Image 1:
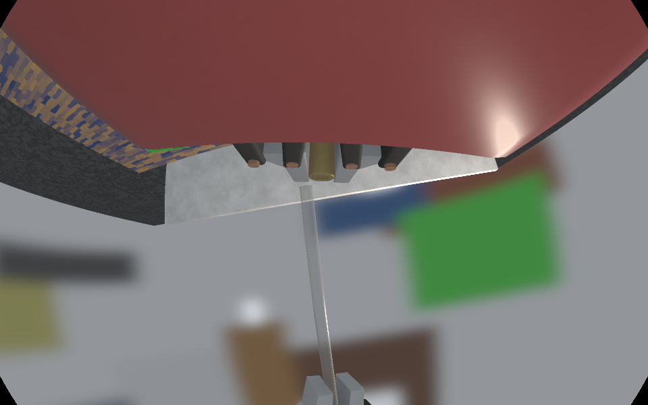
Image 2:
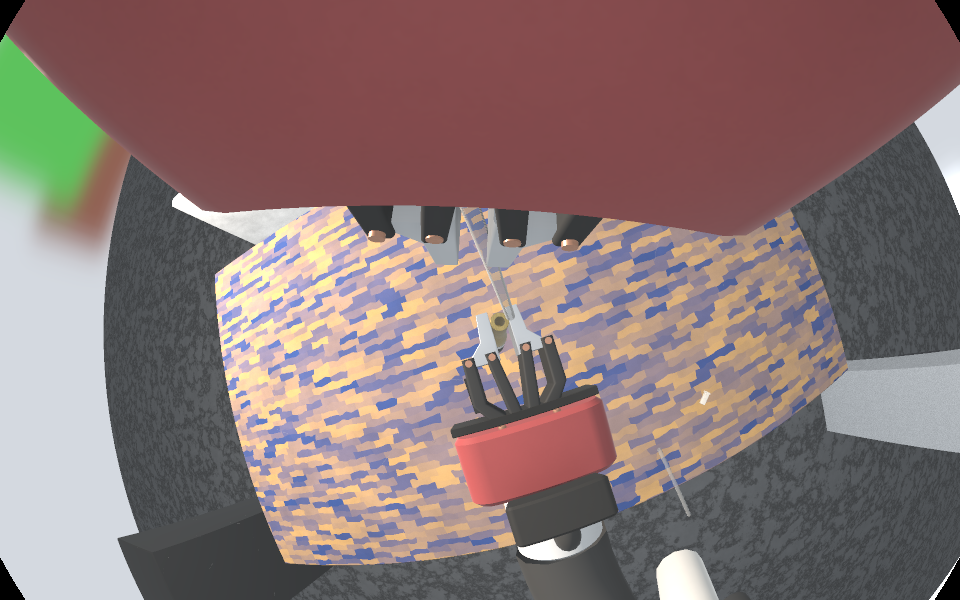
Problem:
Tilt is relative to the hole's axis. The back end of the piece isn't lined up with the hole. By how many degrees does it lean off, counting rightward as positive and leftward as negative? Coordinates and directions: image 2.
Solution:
-9.1°
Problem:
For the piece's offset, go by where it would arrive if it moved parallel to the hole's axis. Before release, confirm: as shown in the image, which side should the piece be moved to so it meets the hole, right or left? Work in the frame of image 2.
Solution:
Left
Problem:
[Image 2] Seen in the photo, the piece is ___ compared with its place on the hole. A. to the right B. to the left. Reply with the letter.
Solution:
A
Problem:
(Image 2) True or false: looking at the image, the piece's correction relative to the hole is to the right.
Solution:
False
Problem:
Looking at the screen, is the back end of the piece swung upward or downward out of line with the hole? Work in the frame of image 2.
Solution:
upward
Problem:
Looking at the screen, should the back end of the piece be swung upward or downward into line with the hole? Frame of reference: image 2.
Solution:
downward
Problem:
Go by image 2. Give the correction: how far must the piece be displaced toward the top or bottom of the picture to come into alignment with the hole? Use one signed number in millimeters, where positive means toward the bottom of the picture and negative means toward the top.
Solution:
+2.6 mm
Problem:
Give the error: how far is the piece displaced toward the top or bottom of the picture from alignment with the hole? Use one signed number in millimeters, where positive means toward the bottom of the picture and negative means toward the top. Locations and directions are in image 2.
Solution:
-2.6 mm
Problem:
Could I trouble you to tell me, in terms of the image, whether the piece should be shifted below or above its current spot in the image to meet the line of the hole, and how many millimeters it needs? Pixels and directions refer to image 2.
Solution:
Below, 2.6 mm
